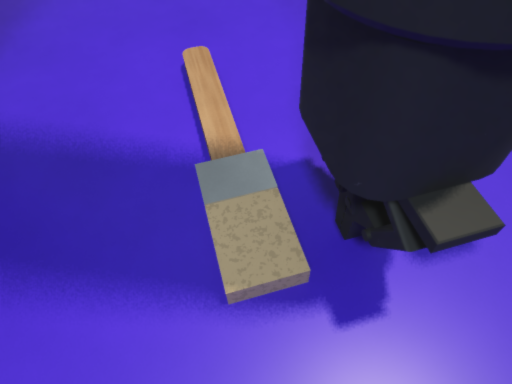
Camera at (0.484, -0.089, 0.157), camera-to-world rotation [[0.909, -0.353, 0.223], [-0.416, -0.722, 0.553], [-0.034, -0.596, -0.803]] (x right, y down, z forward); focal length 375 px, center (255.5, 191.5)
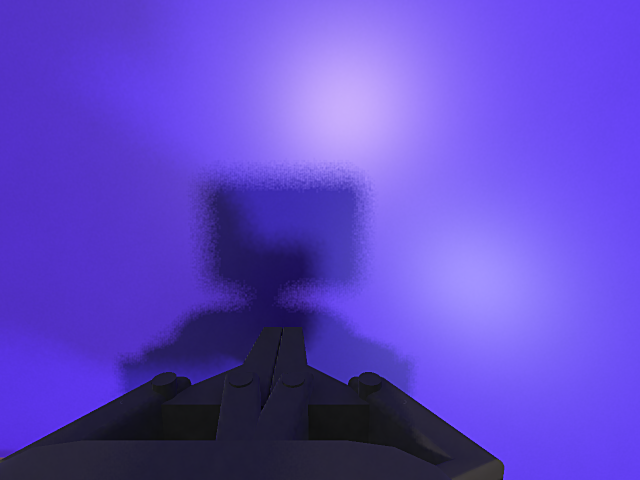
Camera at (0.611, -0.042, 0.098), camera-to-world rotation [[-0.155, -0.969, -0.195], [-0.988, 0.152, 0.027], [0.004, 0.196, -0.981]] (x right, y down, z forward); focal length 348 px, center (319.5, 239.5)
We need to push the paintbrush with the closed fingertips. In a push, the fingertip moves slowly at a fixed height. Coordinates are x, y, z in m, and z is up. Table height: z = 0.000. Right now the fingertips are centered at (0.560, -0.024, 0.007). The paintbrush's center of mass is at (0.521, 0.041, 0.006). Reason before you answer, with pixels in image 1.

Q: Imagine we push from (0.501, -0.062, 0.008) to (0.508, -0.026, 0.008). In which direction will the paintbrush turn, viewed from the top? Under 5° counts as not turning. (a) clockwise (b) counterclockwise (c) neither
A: Center of mass: (228, 159)
Path: (281, 362) to (258, 273)
Looking along the push, its line passes 0.001 m left of the center of mass.
That leaves almost no lever to turn it.
Answer: c
